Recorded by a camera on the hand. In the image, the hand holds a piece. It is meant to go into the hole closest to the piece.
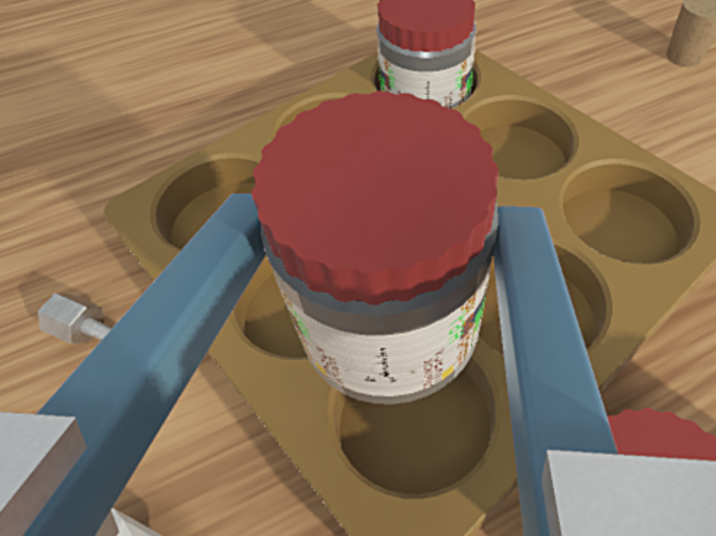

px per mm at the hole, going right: 2.6
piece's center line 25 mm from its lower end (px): [386, 277]
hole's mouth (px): [414, 405]
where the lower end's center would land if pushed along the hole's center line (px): [397, 385]
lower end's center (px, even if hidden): [390, 319]
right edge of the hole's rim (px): [495, 398]
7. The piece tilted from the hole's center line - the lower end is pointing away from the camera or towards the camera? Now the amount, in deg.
0°
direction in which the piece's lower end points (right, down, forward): [0.01, 0.59, 0.81]
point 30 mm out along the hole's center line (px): [413, 374]
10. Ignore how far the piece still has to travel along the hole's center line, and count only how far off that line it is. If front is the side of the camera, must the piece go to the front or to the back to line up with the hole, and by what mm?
To the front, 8 mm.
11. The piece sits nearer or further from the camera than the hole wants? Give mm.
Further, 8 mm.
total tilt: 0°
